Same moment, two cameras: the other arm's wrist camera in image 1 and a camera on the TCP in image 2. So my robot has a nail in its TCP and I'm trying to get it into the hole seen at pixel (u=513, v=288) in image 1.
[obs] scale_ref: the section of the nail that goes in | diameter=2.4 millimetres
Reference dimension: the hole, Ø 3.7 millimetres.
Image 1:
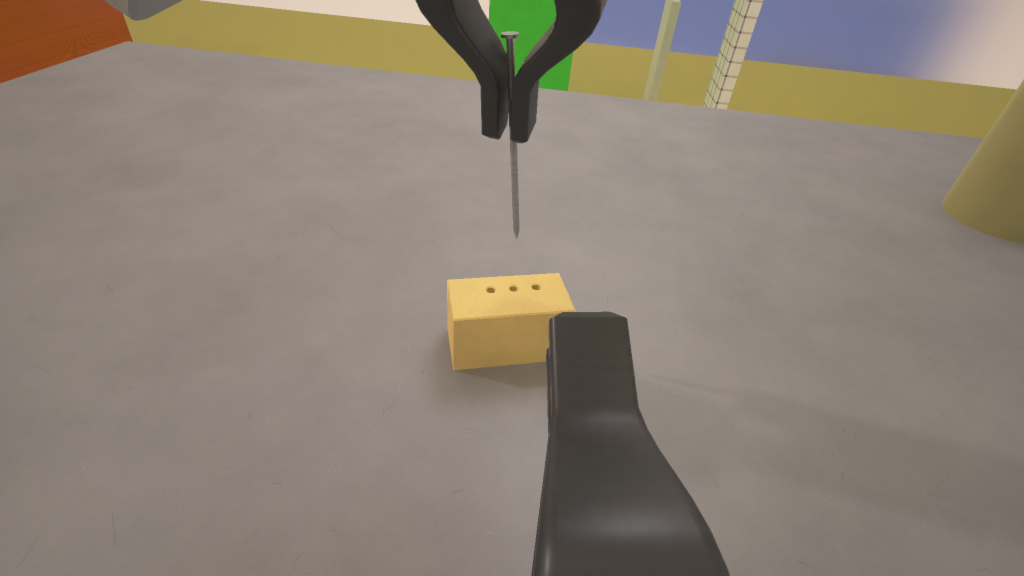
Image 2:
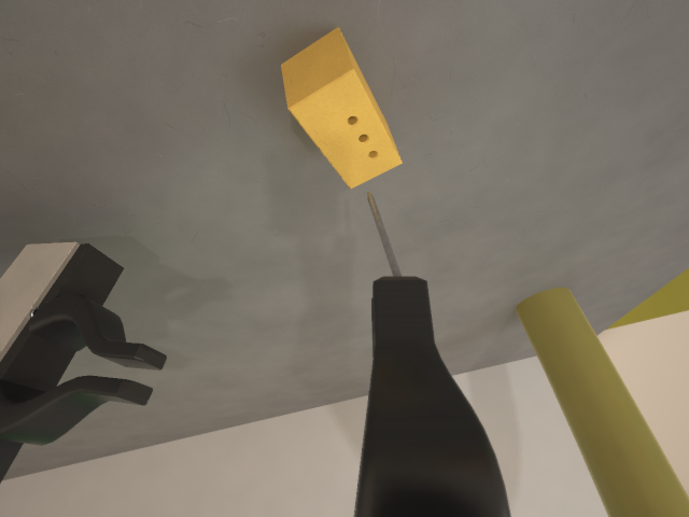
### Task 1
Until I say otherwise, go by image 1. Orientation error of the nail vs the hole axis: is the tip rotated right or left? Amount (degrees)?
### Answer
right, 6.3 degrees
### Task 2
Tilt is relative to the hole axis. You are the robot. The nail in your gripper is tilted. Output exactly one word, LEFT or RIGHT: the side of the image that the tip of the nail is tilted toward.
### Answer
RIGHT
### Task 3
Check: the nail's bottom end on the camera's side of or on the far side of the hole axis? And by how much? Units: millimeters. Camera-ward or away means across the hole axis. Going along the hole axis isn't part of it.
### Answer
camera's side, 3.9 mm
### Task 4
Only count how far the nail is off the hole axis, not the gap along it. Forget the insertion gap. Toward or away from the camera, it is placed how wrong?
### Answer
Too much toward the camera
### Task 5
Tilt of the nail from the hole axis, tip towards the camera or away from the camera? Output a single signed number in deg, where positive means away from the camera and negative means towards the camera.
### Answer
-1.4
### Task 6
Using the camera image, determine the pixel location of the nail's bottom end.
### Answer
(516, 238)
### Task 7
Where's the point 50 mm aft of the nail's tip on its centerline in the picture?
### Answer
(512, 103)
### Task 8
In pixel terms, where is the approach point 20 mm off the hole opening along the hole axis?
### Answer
(517, 248)
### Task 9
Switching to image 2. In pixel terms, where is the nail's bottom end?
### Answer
(368, 191)
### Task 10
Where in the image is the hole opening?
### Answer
(363, 139)
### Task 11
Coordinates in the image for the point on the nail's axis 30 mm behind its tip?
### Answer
(391, 257)
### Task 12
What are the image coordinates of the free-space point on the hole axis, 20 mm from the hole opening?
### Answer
(375, 175)
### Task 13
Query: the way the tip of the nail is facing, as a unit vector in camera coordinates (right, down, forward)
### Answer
[-0.19, -0.76, 0.62]
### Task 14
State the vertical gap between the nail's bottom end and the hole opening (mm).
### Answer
27.0 mm
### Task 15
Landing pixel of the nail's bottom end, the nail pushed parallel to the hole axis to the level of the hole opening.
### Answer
(353, 140)
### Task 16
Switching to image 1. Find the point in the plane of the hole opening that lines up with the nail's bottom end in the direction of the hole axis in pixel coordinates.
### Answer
(511, 293)
